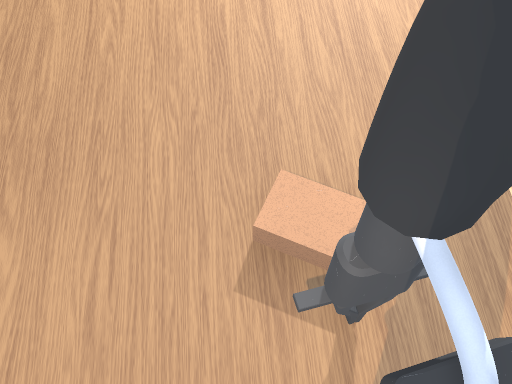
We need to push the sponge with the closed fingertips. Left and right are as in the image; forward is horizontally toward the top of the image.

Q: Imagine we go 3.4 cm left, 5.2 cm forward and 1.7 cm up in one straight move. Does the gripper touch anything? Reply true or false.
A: true
